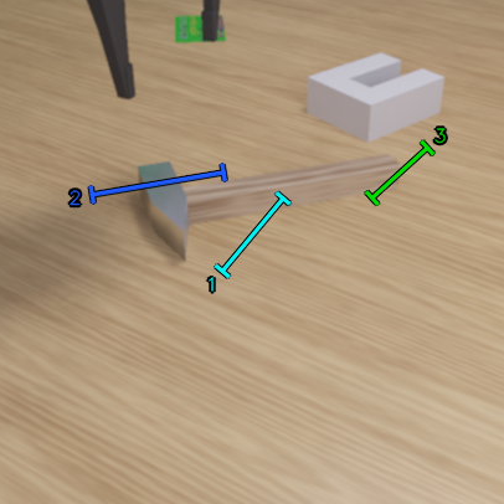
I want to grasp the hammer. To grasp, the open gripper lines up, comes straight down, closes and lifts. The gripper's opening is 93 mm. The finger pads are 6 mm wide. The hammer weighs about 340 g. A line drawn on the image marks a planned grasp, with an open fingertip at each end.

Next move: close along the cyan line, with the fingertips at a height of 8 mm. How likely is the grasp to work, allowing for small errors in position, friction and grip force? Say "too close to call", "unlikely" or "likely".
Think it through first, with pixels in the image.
Open fingertips: (222, 271) and (283, 198)
Way in: a finger hits the hammer at (285, 186).
Answer: unlikely
